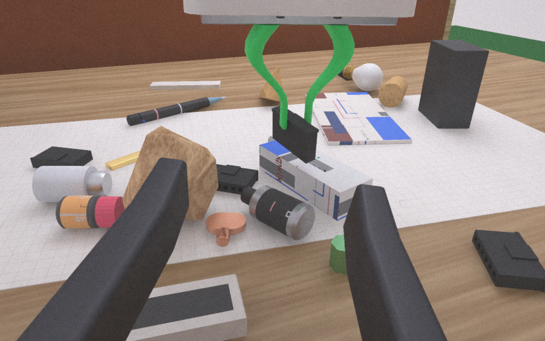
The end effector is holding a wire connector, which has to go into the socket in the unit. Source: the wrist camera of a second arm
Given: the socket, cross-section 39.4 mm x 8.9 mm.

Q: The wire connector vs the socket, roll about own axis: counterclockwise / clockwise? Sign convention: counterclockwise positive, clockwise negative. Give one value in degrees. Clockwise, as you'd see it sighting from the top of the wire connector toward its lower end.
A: -0.4
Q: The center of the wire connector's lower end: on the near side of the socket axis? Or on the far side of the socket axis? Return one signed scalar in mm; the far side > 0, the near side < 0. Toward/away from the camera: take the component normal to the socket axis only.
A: -4
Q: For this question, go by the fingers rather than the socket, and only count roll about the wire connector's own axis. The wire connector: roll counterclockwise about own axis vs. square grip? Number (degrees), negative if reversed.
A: +24.5
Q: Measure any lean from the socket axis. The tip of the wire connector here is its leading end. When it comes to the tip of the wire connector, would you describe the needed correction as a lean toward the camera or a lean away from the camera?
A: Toward
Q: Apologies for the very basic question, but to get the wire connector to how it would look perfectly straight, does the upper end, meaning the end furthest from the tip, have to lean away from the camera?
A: Yes
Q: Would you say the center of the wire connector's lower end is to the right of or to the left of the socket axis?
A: left
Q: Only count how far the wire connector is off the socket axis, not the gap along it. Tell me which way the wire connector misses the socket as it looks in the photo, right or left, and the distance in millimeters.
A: Left, 14 millimeters
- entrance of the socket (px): [311, 160]
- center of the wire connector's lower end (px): [293, 148]
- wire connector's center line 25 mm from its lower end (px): [294, 118]
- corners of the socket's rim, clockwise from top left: [290, 152], [298, 149], [334, 168], [325, 172]
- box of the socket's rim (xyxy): [290, 149, 334, 172]
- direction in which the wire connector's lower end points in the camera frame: [0.00, 0.78, 0.63]
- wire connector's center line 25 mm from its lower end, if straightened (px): [294, 116]
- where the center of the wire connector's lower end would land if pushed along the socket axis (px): [292, 162]
